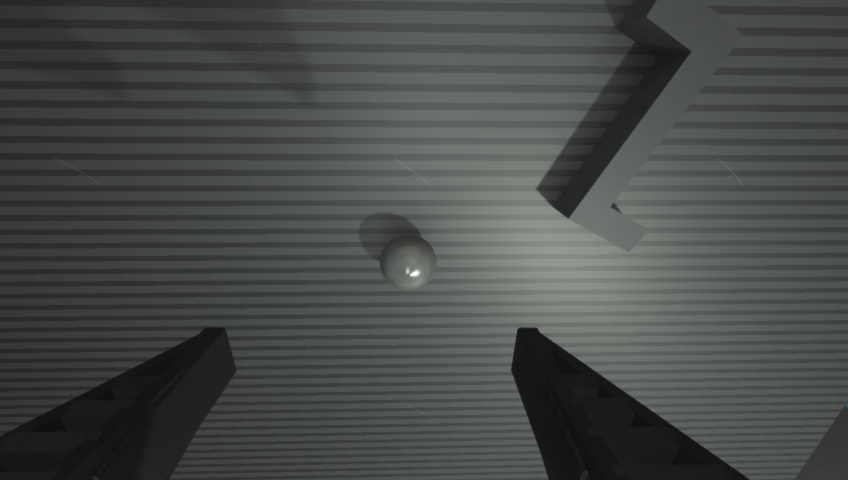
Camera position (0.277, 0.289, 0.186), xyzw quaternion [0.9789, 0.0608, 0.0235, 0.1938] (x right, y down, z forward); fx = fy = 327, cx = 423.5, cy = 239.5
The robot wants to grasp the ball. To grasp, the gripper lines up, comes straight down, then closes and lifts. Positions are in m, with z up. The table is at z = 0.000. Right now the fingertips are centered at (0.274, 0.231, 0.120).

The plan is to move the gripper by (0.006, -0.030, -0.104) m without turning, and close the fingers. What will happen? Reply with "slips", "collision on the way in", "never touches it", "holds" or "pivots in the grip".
holds

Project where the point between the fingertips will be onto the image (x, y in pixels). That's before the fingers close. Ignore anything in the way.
(401, 268)

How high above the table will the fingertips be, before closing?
0.016 m

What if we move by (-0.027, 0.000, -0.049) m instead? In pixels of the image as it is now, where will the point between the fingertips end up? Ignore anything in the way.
(318, 255)

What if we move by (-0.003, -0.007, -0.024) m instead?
(372, 314)

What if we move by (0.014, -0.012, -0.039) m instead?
(420, 306)

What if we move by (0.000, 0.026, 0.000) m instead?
(383, 256)
